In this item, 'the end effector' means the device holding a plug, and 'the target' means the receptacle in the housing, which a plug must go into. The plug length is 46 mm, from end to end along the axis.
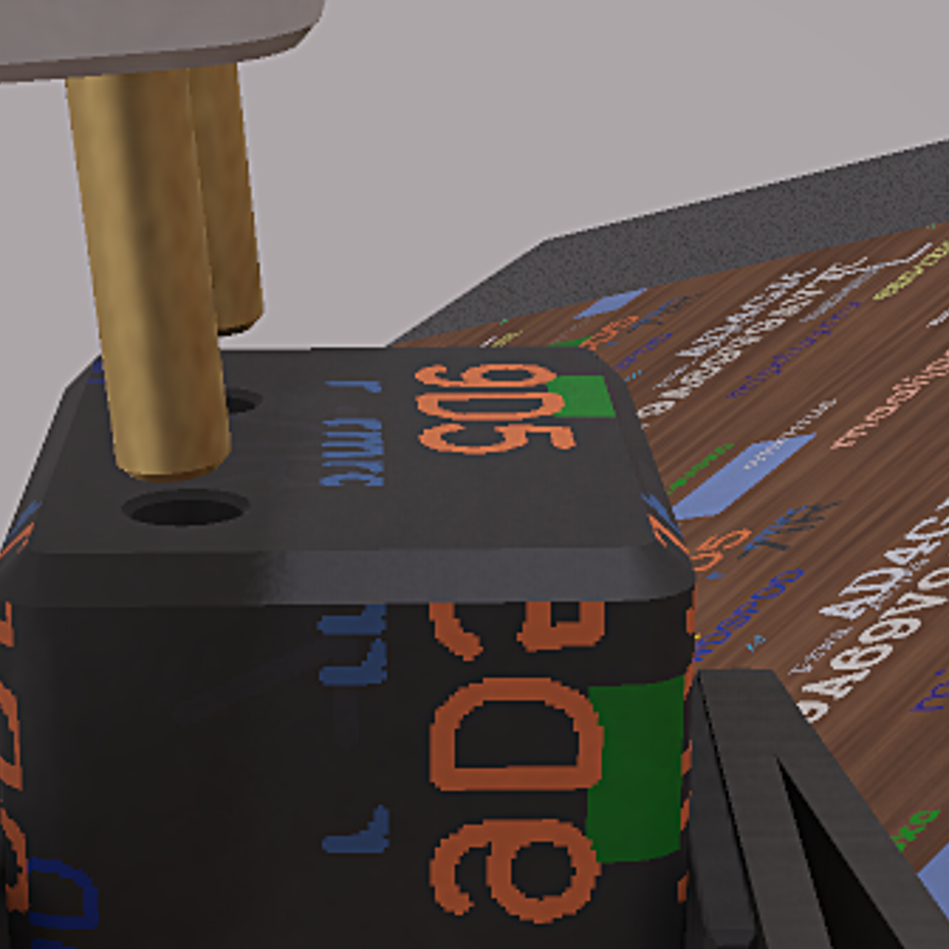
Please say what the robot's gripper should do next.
Swing the plug's back end 5° to the right and 3° away from the viewer, pivoting on its leading end. Roll it 2° anticlockwise, as seen from its back end. Shift the plug 19 mm away from the viewer. Then guide it straight in.
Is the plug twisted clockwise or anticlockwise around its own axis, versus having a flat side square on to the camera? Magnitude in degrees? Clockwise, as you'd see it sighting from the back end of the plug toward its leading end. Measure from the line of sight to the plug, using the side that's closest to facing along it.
clockwise, 7°
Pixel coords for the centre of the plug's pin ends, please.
[197, 392]
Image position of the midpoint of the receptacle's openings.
[197, 450]
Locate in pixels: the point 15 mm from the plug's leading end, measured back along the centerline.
[152, 21]
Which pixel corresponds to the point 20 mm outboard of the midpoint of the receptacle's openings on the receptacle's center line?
[182, 28]
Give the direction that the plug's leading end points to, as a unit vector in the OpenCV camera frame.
[0.09, 0.91, 0.40]
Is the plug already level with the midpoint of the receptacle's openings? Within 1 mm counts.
no
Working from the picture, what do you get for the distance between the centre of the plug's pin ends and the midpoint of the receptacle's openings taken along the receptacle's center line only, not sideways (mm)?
8 mm
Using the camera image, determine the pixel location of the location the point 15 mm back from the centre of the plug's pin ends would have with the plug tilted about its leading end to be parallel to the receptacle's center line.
[184, 16]
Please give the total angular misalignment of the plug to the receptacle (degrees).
5°
